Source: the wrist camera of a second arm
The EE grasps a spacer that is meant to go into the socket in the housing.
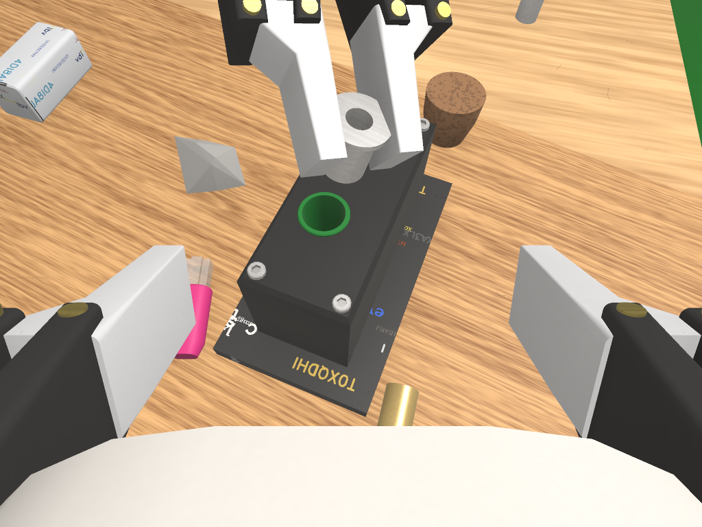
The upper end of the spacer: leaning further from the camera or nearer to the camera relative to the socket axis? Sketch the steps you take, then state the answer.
Bottom at (342, 164)
20 mm back along its center line: (358, 122)
If it were straight, that would be at (343, 119)
The difference has a component of 2.1 px nearer to the camera
At about 2.48 px/mm, that's 2.1 / 2.48 = 0.8 mm
Its upper end leans asin(0.8 / 20) = 2° that way, so its bottom points further from the camera
Answer: nearer
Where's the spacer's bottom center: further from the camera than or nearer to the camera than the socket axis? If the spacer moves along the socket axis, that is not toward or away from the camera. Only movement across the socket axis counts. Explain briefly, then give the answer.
Bottom at (342, 164), socket at (323, 212)
Gap along the axis ≈ 24.8 mm
Pushed straight in, it lands at (341, 207)
Its miss has a component of 5.0 px further from the camera
Scale that way ≈ 2.17 px/mm
Offset = 5.0 / 2.17 = 2.3 mm
Answer: further
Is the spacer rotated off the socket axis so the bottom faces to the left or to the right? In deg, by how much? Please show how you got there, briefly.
Bottom at (342, 164)
20 mm back along its center line: (358, 122)
If it were straight, that would be at (343, 119)
The difference has a component of 14.7 px to the right
At about 3.38 px/mm, that's 14.7 / 3.38 = 4.3 mm
Its upper end leans asin(4.3 / 20) = 12° that way, so its bottom points to the left
Answer: 12 degrees left
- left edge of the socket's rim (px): (302, 212)
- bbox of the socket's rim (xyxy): [302, 195, 345, 231]
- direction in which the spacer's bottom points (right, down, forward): [-0.25, 0.43, 0.87]
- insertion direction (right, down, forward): [-0.03, 0.48, 0.88]
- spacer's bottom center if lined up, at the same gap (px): (322, 169)
